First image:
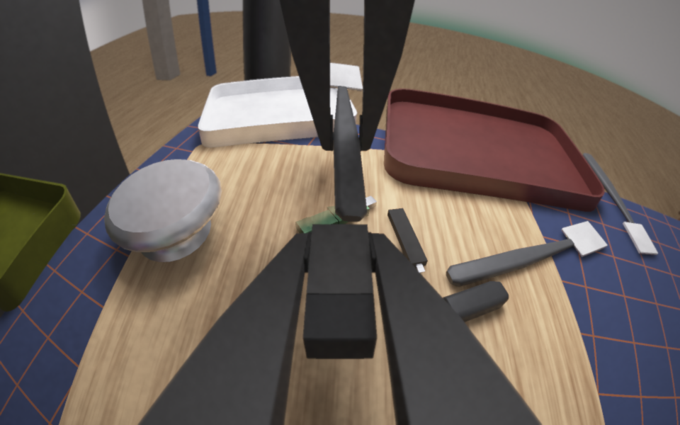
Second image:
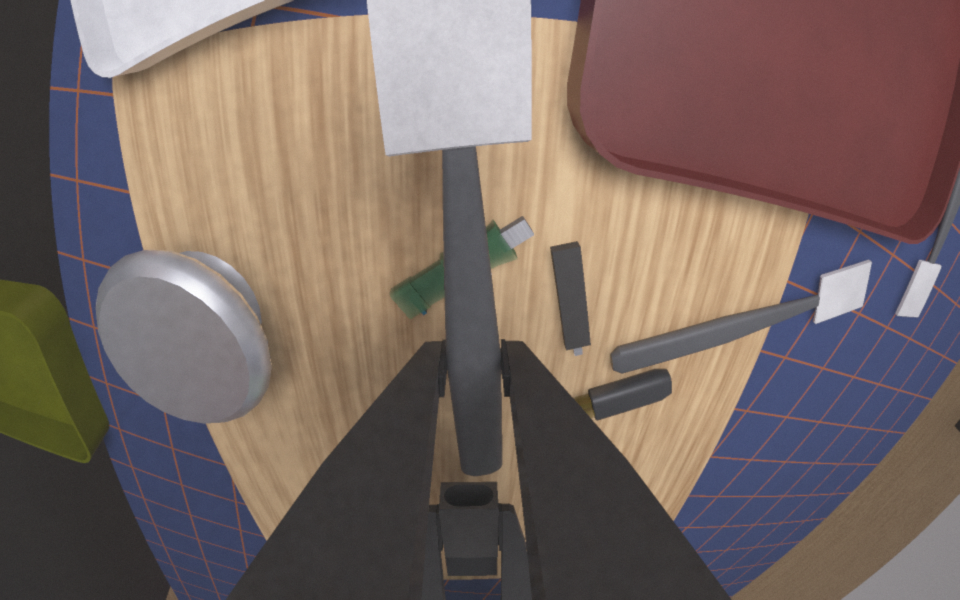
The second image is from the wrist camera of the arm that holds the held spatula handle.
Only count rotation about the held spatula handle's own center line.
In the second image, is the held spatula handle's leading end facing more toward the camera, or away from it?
away
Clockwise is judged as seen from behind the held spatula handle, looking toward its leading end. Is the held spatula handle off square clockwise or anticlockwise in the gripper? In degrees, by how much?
anticlockwise, 9°
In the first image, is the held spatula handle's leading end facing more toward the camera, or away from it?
toward
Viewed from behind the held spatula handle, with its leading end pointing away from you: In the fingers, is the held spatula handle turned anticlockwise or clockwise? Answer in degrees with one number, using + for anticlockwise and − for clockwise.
9
